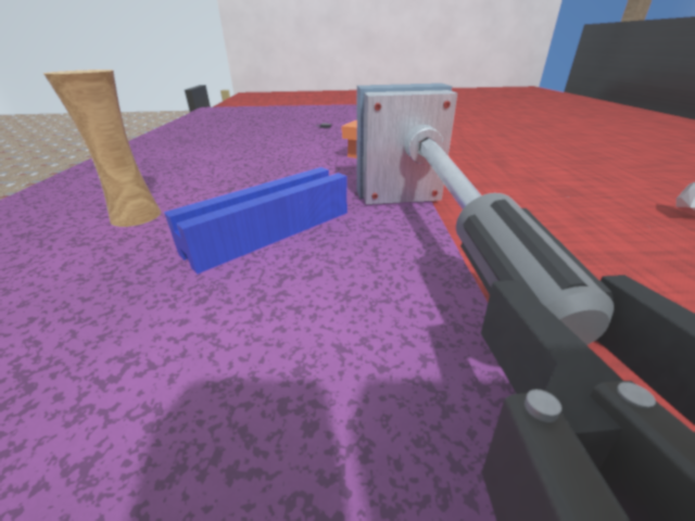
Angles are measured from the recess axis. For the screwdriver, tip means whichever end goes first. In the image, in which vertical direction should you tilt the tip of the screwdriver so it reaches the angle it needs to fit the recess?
Down

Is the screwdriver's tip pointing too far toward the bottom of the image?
No

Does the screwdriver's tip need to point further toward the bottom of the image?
Yes

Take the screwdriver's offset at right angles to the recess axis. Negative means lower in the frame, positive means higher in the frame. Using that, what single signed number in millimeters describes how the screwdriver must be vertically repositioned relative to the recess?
-1.0 mm

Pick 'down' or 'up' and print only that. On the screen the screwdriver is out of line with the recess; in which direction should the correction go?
down
